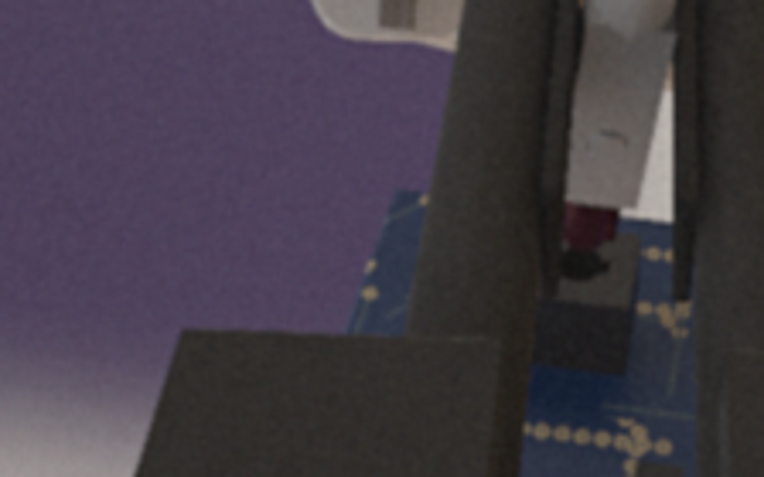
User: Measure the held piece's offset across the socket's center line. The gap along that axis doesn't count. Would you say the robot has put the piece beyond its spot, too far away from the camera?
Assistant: No

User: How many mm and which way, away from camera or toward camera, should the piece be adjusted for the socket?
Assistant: 9.2 mm away from the camera.

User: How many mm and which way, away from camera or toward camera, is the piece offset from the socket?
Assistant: 9.2 mm toward the camera.

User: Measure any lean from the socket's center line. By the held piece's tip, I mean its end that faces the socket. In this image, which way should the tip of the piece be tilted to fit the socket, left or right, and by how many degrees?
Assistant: Right, 7 degrees
